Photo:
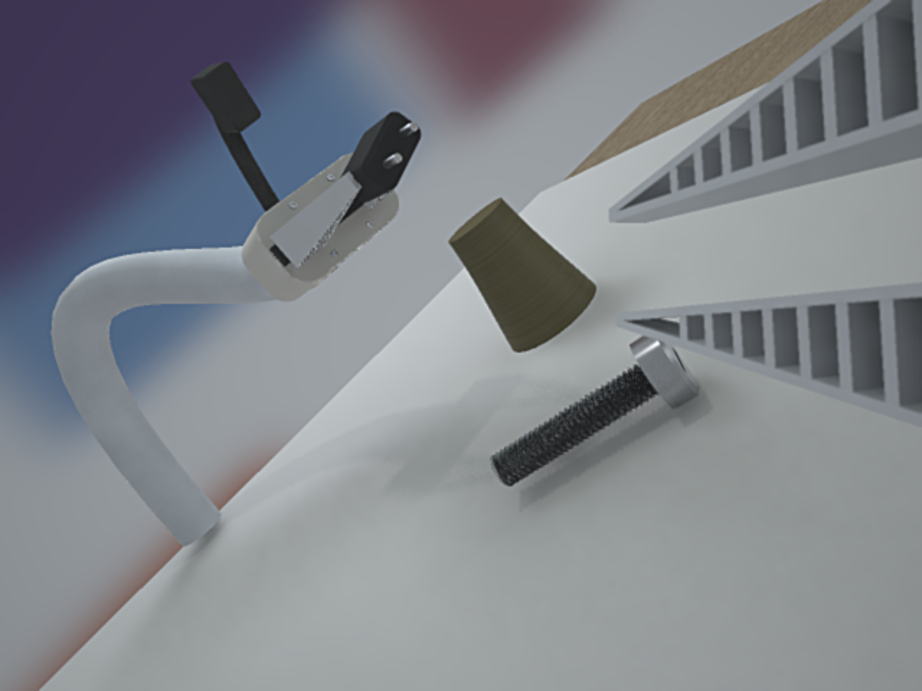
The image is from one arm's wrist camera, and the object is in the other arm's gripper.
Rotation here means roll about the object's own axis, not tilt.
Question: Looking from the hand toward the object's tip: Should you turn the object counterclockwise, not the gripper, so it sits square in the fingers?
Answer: yes

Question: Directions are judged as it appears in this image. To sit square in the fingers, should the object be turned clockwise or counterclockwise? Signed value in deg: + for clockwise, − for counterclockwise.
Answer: 23

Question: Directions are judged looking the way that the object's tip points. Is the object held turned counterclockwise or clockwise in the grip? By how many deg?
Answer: clockwise, 23°
